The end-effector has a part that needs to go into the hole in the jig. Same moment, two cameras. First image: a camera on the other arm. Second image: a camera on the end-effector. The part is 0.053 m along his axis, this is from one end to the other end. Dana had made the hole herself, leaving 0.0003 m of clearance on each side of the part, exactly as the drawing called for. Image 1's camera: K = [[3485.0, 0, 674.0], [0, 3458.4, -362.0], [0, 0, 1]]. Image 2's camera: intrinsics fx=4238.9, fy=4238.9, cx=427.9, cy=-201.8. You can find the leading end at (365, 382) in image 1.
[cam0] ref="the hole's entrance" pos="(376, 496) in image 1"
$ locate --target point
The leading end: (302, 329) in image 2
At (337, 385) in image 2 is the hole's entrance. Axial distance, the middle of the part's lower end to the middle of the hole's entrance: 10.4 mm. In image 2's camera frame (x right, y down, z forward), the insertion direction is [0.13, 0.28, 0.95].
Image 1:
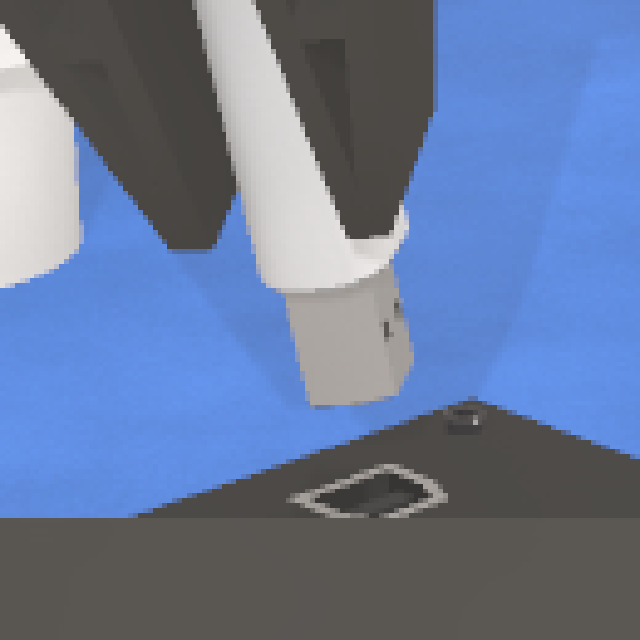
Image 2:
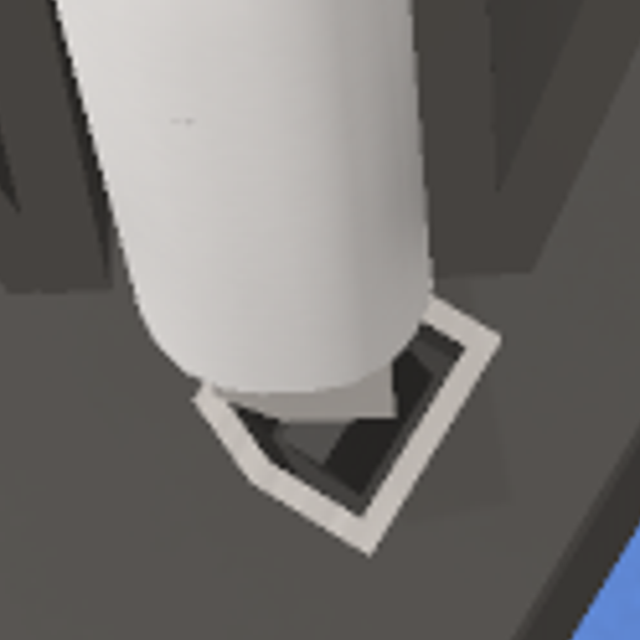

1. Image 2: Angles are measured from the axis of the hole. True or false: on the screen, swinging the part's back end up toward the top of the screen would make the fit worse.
True

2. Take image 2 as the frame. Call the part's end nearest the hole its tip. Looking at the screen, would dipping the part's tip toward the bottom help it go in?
No

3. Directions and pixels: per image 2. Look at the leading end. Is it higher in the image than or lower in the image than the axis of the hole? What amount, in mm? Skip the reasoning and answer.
Higher, 0.8 mm

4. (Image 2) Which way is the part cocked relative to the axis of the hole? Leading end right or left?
Left

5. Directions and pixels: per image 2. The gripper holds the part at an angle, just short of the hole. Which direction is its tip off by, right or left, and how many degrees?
Left, 6 degrees

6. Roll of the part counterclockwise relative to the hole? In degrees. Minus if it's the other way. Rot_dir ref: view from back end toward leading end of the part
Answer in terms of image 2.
35

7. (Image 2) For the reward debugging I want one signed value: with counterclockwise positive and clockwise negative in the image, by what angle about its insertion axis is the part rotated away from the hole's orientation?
35°

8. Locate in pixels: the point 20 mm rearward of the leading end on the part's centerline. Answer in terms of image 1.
(315, 171)

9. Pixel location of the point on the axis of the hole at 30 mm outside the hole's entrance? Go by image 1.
(358, 157)

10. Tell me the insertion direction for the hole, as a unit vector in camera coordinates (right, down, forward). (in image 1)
[0.04, 0.99, 0.14]

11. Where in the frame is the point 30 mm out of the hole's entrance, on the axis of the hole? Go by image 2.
(210, 264)

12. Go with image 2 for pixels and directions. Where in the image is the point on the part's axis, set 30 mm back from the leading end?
(253, 43)

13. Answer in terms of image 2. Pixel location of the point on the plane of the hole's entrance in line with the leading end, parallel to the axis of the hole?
(342, 368)

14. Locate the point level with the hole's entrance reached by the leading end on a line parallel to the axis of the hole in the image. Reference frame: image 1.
(371, 499)

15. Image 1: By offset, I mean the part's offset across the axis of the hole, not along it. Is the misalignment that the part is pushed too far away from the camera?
No

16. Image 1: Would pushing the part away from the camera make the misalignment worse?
No
